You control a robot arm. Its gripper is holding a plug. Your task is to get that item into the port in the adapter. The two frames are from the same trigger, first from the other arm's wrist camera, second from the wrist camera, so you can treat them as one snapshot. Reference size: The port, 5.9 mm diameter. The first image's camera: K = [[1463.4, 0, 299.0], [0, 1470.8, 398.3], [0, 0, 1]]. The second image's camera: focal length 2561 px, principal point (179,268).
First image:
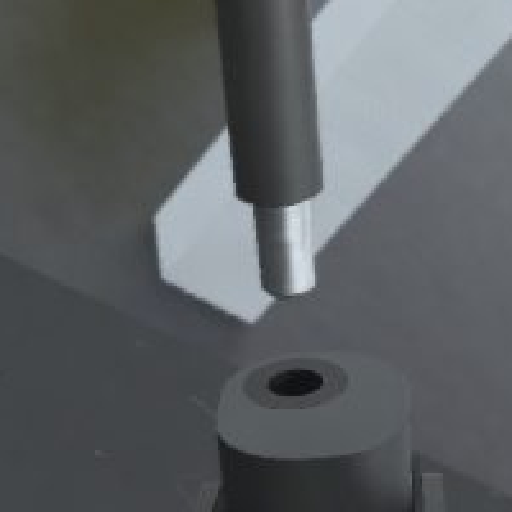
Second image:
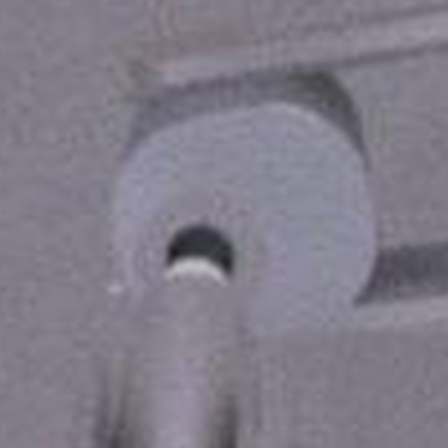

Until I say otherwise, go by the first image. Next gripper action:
It's lined up and straight, so push it straight in.
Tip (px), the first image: (288,291)
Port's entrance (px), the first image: (295,383)
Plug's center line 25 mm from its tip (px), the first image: (266,47)
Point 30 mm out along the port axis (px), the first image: (271,105)
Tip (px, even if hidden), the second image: (194,290)
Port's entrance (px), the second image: (200,258)
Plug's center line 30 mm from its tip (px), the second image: (183,405)
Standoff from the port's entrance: 10.5 mm
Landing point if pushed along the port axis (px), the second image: (198,257)
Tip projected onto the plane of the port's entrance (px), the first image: (296,382)
